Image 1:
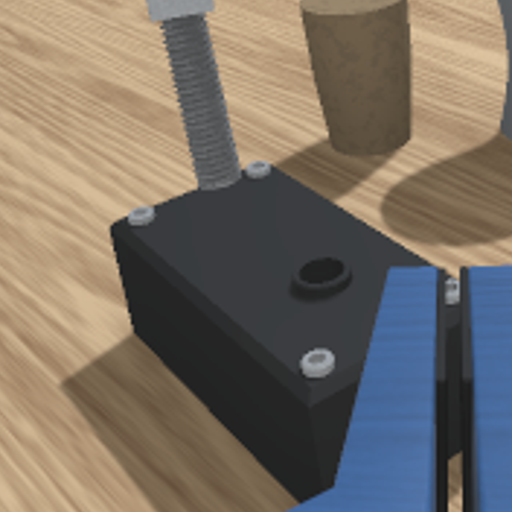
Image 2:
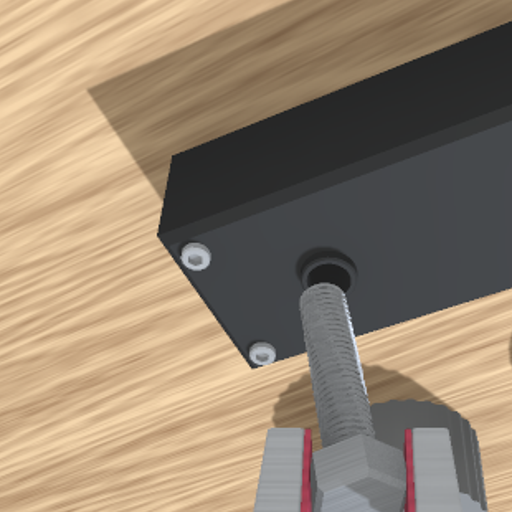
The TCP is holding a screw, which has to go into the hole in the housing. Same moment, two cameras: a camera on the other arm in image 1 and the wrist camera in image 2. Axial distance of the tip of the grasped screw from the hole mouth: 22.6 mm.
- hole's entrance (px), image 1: [321, 270]
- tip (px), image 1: [220, 180]
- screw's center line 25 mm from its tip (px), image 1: [188, 42]
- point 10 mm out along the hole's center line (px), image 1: [314, 223]
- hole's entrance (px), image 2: [328, 281]
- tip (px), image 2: [322, 301]
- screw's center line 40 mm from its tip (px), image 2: [357, 487]
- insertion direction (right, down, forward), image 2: [-0.02, -0.78, 0.63]
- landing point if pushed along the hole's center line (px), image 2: [323, 217]
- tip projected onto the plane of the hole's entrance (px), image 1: [241, 291]
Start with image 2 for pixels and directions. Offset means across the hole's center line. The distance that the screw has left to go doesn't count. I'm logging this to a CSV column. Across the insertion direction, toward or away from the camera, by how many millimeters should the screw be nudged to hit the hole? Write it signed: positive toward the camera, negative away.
-15
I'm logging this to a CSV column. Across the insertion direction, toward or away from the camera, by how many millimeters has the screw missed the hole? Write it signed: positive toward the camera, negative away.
15
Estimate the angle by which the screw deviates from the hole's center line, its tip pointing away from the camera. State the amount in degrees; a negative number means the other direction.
2
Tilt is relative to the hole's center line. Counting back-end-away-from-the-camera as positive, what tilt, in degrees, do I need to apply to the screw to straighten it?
2 degrees
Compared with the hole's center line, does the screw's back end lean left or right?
right
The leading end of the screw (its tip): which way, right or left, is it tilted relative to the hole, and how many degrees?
Left, 7°
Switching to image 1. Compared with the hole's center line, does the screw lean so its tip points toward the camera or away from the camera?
toward
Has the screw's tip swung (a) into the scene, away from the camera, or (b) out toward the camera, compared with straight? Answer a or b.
b
